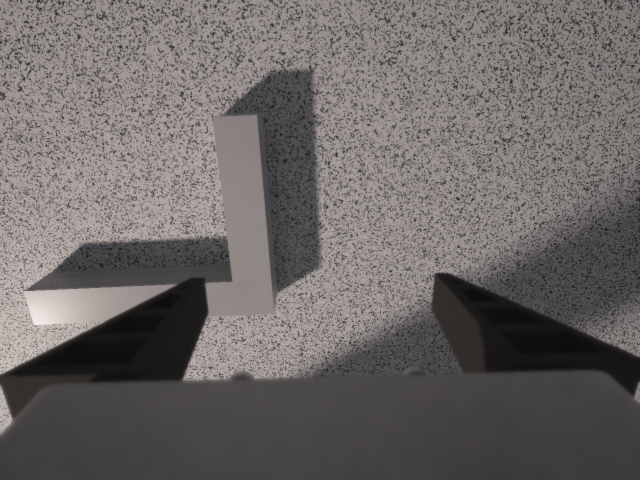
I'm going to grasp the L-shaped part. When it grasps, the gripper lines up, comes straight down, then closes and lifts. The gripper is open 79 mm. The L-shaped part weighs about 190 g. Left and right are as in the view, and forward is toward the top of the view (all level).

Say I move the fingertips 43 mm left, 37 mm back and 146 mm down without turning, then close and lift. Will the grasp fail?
No.
